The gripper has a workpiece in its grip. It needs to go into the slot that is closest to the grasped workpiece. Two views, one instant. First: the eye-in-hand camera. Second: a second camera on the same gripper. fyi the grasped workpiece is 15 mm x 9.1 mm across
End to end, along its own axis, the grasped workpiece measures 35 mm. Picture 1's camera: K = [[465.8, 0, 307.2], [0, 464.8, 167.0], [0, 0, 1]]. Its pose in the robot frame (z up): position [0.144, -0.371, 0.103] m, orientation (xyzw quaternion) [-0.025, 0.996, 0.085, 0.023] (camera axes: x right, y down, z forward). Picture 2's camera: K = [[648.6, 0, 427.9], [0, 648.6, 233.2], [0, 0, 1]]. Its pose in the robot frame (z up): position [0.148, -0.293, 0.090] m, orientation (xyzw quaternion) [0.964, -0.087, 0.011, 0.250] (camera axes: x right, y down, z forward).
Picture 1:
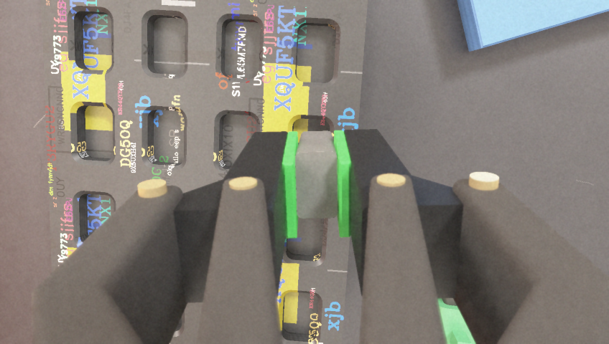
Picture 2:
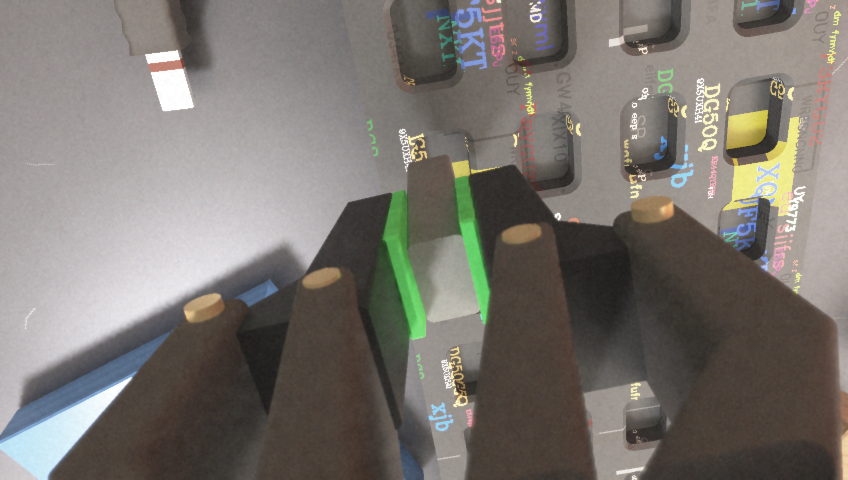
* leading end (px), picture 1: (316, 156)
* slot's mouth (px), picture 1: (309, 147)
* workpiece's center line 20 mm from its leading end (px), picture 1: (316, 170)
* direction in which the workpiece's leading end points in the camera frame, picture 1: [0.02, -0.20, 0.98]
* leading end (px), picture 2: (436, 191)
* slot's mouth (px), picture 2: (444, 173)
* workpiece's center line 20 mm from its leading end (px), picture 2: (440, 235)
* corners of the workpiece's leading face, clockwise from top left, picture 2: (405, 163), (449, 153), (465, 218), (423, 227)
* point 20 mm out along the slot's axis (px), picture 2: (453, 214)
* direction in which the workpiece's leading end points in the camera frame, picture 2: [-0.03, -0.46, 0.89]
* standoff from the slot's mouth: 10.7 mm
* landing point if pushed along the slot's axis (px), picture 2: (432, 171)
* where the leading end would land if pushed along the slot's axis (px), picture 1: (318, 151)
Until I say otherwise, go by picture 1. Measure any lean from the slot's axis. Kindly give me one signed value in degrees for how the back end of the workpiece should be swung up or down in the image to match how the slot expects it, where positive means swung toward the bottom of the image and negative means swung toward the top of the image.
-2°
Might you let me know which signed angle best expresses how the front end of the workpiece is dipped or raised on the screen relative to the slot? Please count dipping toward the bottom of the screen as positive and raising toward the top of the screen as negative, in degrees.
-2°
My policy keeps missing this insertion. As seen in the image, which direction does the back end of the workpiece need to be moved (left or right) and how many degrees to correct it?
Left, 2 degrees
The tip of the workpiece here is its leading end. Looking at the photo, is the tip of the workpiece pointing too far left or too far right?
It's pointing too far left.
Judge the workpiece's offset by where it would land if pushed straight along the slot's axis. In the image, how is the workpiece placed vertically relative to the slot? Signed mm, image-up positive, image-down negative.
-1.2 mm
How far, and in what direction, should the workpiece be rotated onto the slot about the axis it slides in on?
5 degrees clockwise
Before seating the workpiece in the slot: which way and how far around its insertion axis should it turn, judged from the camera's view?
clockwise 5°
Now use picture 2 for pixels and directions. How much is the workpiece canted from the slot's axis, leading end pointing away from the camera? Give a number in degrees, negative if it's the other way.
2
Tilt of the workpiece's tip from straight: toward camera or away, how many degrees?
Away, 2°
